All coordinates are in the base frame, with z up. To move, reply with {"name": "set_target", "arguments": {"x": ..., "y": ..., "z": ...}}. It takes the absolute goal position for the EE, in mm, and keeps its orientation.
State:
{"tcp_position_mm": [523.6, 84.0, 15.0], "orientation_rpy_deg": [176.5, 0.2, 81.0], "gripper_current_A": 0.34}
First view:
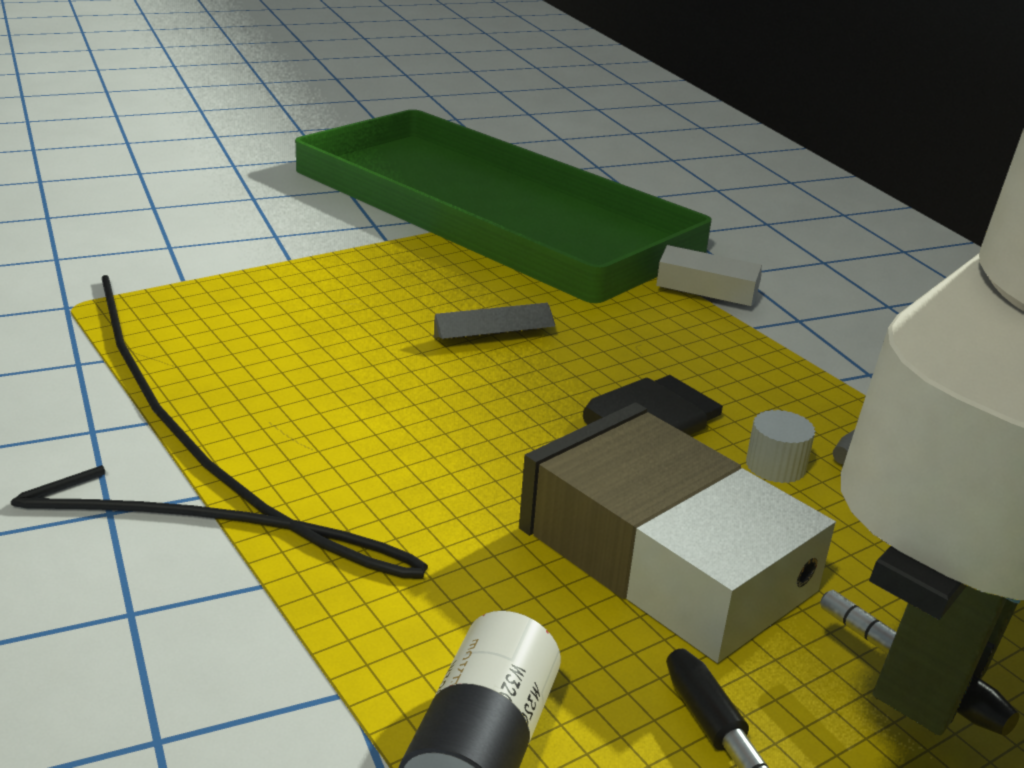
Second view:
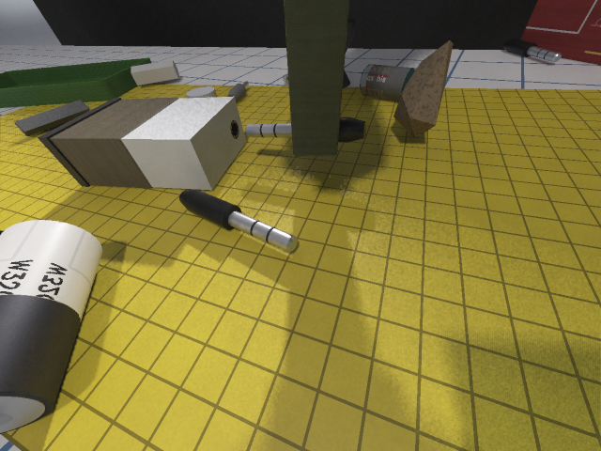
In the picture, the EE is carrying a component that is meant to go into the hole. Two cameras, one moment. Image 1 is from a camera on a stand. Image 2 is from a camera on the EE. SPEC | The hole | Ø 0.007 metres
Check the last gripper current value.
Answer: 0.34 A
